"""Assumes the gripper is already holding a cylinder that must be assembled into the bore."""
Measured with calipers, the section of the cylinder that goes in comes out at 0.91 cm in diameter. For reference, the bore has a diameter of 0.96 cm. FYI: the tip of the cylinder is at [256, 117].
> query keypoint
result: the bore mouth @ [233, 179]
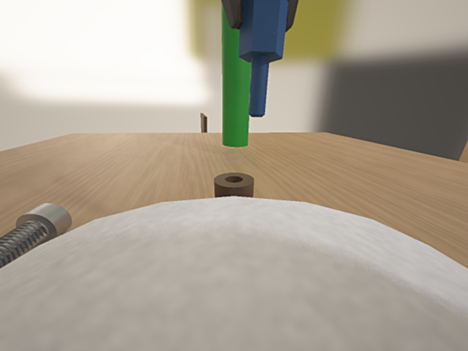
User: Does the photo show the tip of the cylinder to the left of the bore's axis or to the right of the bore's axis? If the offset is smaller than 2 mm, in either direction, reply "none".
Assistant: Right
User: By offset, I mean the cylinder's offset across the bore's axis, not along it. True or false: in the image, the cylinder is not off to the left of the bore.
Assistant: True
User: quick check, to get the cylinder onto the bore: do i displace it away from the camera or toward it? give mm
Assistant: toward the camera, 16.5 mm
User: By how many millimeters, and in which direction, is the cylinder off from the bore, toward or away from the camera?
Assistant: 16.5 mm away from the camera
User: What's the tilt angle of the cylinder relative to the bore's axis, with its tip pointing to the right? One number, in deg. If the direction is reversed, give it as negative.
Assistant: -2
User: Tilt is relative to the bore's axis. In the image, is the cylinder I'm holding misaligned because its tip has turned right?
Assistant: No
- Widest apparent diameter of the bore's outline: 18 px
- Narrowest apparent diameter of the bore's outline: 7 px
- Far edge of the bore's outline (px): [234, 176]
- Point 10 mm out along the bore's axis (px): [233, 161]
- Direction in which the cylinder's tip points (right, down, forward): [-0.04, 0.95, 0.31]
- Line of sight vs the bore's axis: 68°
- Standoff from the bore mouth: 0.0306 m
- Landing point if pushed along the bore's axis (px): [254, 169]
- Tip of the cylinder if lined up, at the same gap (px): [233, 119]
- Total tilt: 3°
